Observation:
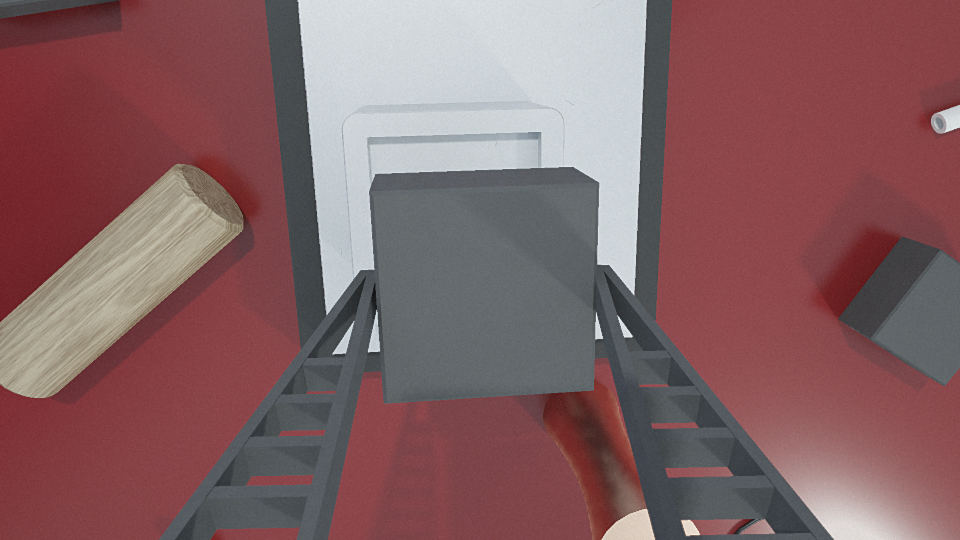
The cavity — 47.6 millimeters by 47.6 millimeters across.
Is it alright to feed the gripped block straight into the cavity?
Yes. It's lined up and straight, so push it straight in.
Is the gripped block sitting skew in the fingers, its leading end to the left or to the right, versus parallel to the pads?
left
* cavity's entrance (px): (457, 220)
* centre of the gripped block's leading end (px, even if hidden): (477, 264)
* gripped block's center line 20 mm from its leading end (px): (486, 292)
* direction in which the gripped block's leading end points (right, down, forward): [-0.09, -0.28, 0.96]
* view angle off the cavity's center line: 12°
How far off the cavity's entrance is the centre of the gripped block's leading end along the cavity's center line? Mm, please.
Unclear when looking along the axis: roughly 26 to 46 mm. A side view would help.
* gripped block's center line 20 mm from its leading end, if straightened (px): (486, 292)
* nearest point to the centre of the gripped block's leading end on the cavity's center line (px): (469, 261)
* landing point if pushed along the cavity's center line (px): (463, 223)
